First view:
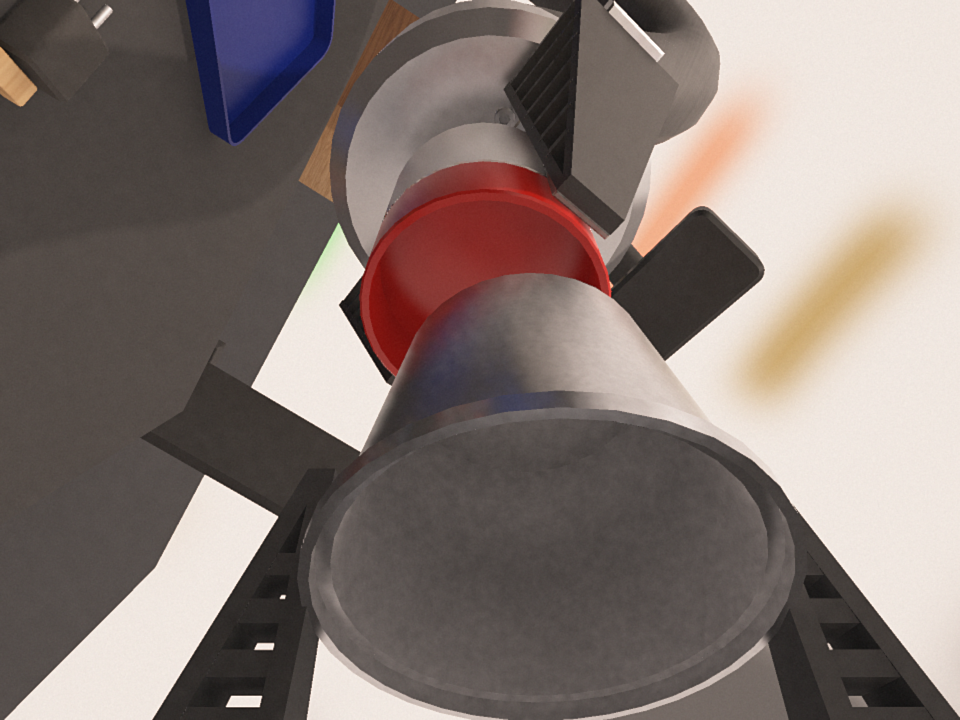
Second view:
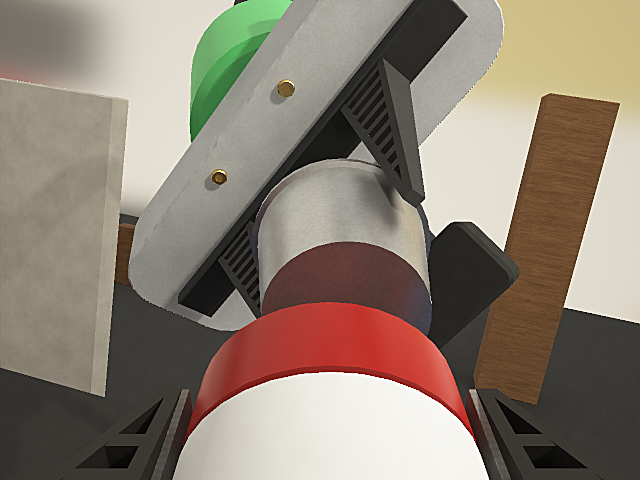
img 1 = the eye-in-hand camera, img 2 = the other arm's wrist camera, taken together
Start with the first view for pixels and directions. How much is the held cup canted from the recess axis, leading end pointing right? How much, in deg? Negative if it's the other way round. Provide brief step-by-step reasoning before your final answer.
Leading end at [526, 383]
30 mm back along its center line: [544, 564]
If it were straight, that would be at [545, 565]
The difference has a component of 0.9 px left
At about 10.26 px/mm, that's 0.9 / 10.26 = 0.1 mm
Its rear end leans asin(0.1 / 30) = 0° that way
=> 0
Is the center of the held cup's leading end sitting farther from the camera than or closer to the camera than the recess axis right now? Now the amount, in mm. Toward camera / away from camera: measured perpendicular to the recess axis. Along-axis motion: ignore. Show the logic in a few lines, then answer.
The first view: leading end at [526, 383], recess at [485, 313]
The second view: leading end at [346, 318], recess at [328, 408]
Let g be the gap along the axis, d the offset away from the first view's camera, and s the offset to the right in the first view
s ≈ 5.5 mm
In the first view it looks 9.8 mm out along the axis: 0.5 g + 0.87 d - 0.05 s = 9.8
In the second view it looks 3.9 mm across the axis (right is positive): -0.72 d + 0.7 s = 3.9
Solving: g = 20.3 mm, d = -0.1 mm
=> closer, 0.1 mm
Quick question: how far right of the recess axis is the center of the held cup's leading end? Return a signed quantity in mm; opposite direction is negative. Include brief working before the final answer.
Leading end at [526, 383], recess at [485, 313]
Gap along the axis ≈ 20.5 mm
Pushed straight in, it lands at [518, 311]
Its miss has a component of 33.1 px right
Scale that way ≈ 5.97 px/mm
Offset = 33.1 / 5.97 = 5.5 mm
=> 5.5
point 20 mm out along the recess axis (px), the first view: [486, 384]
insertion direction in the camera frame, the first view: [0.00, -0.56, 0.83]
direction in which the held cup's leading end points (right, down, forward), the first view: [0.00, -0.56, 0.83]
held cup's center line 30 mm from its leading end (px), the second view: [341, 251]
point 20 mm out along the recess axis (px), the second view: [326, 336]
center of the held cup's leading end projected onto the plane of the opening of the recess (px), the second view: [352, 390]
